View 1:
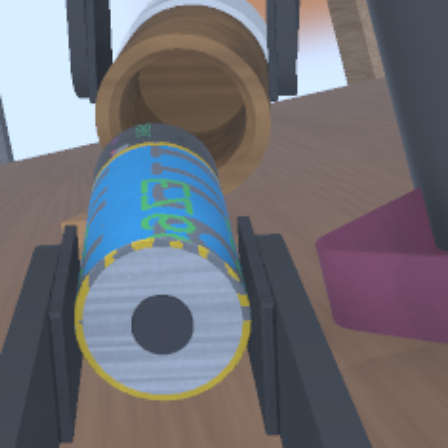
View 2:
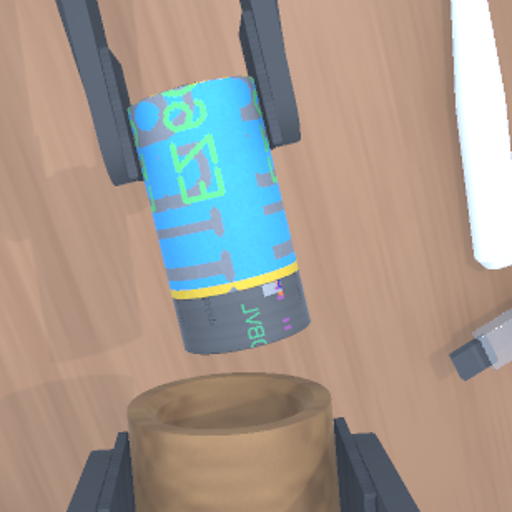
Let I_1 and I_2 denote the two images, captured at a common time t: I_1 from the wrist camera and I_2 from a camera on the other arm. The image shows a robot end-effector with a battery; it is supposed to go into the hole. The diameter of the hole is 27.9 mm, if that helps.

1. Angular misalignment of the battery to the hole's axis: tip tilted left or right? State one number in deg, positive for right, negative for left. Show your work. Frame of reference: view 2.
Tip at (247, 335)
50 mm back along its center line: (189, 93)
If it were straight, that would be at (226, 87)
The difference has a component of 37.2 px left
At about 5.0 px/mm, that's 37.2 / 5.0 = 7.4 mm
Its rear end leans asin(7.4 / 50) = 9° that way, so its tip points right
Final answer: 9

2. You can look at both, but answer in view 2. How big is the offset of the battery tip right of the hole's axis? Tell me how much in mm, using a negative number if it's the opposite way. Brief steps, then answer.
Tip at (247, 335), hole at (227, 399)
Gap along the axis ≈ 9.8 mm
Pushed straight in, it lands at (251, 383)
Its miss has a component of 24.8 px right
Scale that way ≈ 5.14 px/mm
Offset = 24.8 / 5.14 = 4.8 mm
Final answer: 4.8

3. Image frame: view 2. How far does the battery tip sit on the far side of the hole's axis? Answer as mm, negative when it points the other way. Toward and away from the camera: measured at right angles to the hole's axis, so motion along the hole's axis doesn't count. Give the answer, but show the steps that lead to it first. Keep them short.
View 2: tip at (247, 335), hole at (227, 399)
View 1: tip at (155, 182), hole at (181, 120)
Let g be the gap along the axis, d the offset away from view 2's camera, and s the offset to the right in view 2
s ≈ 4.8 mm
In view 2 it looks 12.2 mm out along the axis: 0.96 g + 0.29 d - 0.01 s = 12.2
In view 1 it looks 13.8 mm out along the axis: 0.35 g + 0.89 d + 0.29 s = 13.8
Solving: g = 9.7 mm, d = 10.1 mm
Final answer: 10.1
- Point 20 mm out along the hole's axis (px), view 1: (170, 155)
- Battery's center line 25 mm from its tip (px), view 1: (158, 240)
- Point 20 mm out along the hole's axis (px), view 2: (218, 294)
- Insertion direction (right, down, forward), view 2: [0.09, 1.00, 0.03]
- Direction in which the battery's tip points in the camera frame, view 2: [0.23, 0.97, 0.02]
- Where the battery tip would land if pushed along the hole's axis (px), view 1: (161, 164)
